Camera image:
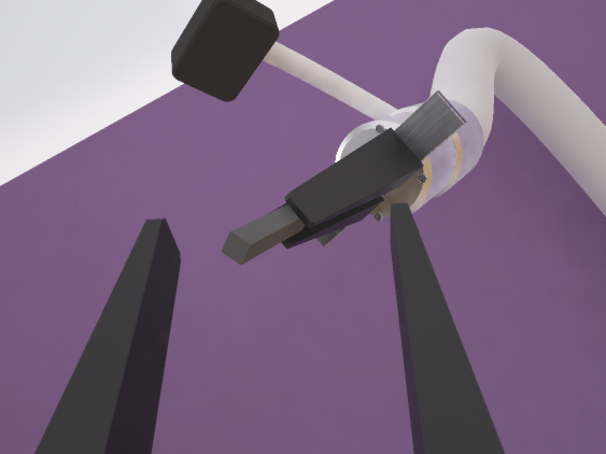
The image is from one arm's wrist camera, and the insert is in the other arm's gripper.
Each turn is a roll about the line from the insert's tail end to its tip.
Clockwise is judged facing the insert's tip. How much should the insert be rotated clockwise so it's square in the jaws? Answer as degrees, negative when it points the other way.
19.3
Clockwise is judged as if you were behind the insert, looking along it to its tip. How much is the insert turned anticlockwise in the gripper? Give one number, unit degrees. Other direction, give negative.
-19.3
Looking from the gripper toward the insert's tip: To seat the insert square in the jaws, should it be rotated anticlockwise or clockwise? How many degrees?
Anticlockwise, 19.3 degrees
